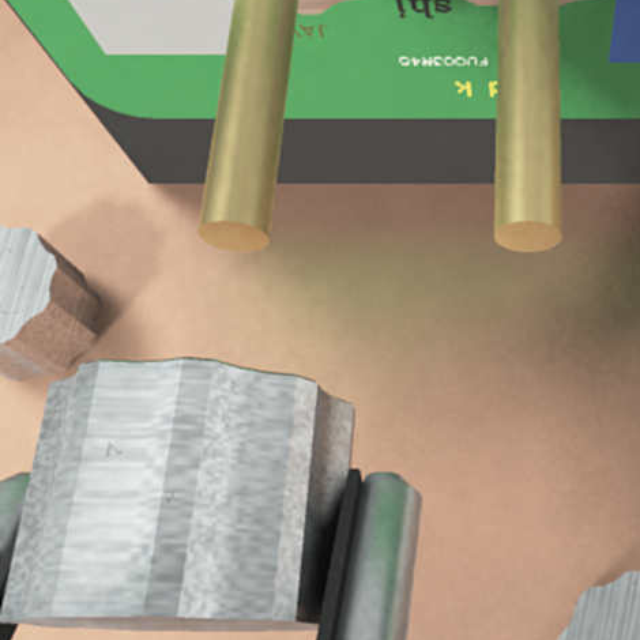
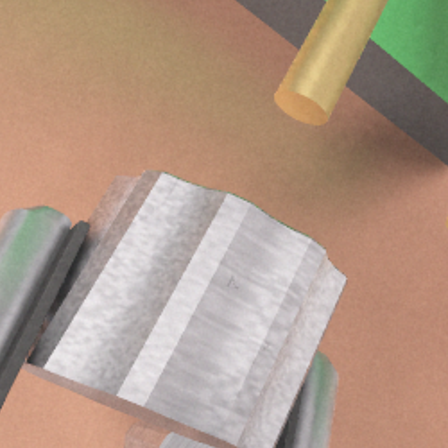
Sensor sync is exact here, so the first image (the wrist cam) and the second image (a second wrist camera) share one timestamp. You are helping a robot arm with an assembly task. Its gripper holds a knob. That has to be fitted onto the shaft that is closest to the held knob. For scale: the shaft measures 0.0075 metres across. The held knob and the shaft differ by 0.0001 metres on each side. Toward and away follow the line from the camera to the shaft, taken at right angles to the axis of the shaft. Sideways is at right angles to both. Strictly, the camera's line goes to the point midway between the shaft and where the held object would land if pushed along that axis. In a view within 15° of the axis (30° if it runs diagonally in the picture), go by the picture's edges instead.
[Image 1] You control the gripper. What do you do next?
It's lined up and straight, so guide it straight on.
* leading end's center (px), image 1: (210, 402)
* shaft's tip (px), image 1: (233, 236)
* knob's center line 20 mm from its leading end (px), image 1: (181, 608)
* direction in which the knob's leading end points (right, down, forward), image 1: [0.00, -0.93, 0.37]
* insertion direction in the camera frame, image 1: [0.00, -0.93, 0.37]
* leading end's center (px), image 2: (233, 235)
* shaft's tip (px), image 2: (301, 108)
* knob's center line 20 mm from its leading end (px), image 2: (146, 399)
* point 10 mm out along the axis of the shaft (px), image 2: (266, 172)
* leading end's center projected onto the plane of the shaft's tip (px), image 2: (301, 108)
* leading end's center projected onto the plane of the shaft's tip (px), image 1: (233, 236)
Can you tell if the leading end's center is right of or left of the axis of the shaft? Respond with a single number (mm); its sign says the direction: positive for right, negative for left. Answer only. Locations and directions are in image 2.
0
